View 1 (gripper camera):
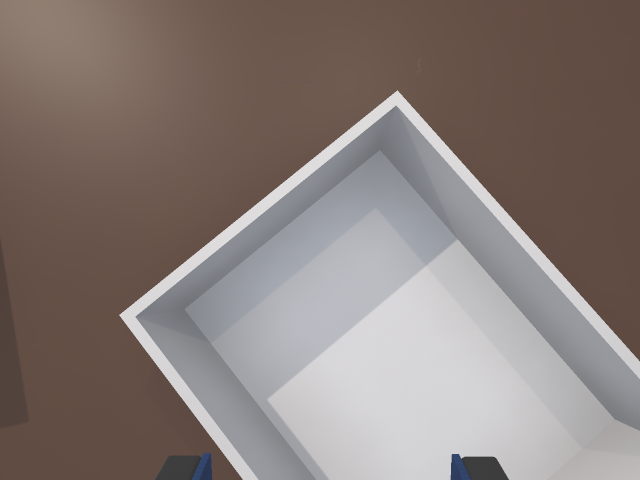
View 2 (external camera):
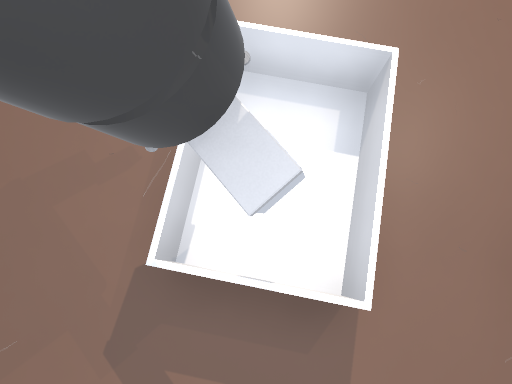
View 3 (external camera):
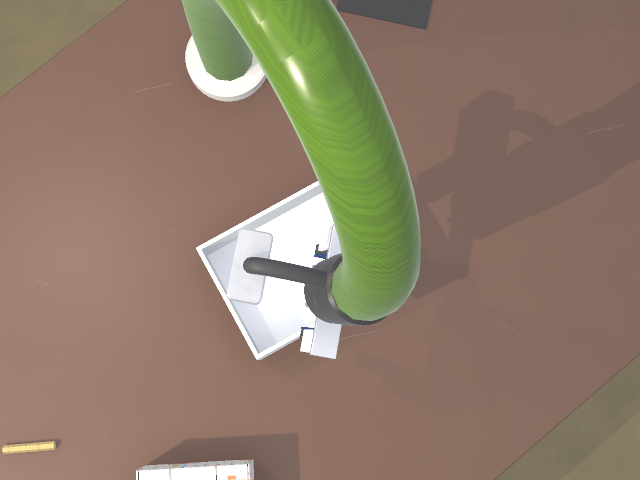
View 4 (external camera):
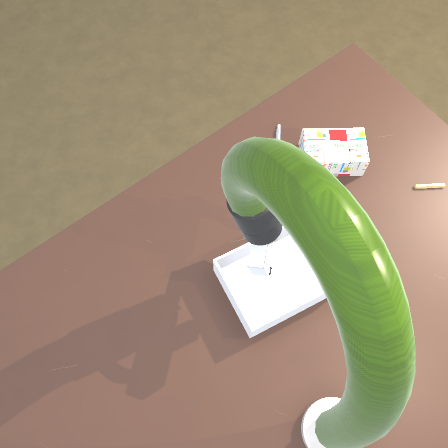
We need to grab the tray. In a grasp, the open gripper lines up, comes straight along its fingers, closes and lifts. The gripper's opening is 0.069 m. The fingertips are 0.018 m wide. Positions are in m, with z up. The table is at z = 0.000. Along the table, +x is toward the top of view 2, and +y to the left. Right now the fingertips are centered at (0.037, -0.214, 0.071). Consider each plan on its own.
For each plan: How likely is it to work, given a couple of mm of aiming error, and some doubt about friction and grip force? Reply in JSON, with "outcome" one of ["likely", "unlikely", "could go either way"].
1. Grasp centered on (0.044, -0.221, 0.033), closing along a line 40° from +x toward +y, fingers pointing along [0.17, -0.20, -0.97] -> {"outcome": "unlikely"}
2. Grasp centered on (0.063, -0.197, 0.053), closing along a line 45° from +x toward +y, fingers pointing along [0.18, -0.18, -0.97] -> {"outcome": "unlikely"}
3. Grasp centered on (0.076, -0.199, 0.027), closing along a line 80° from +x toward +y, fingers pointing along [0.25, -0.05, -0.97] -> {"outcome": "likely"}
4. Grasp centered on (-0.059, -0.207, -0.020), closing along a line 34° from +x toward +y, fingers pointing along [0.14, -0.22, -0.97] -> {"outcome": "unlikely"}
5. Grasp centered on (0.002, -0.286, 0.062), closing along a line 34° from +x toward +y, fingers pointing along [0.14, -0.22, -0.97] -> {"outcome": "unlikely"}
